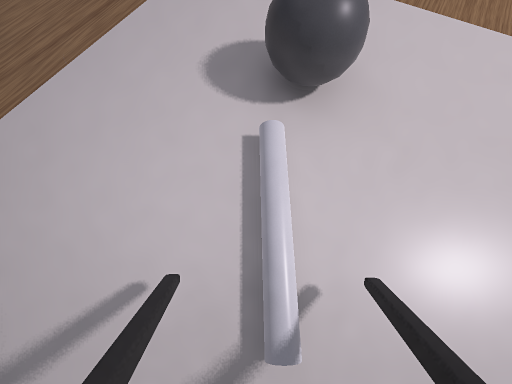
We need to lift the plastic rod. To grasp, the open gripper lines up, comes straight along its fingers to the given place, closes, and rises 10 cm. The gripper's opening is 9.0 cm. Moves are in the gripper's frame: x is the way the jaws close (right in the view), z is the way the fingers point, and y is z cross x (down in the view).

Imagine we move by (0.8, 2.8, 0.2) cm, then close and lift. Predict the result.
It's held firmly, and lifts cleanly.

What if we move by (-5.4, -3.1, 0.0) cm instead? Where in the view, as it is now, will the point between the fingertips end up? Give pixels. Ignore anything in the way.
(157, 217)

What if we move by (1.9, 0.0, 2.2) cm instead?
(302, 259)

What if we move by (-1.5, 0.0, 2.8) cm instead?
(243, 253)
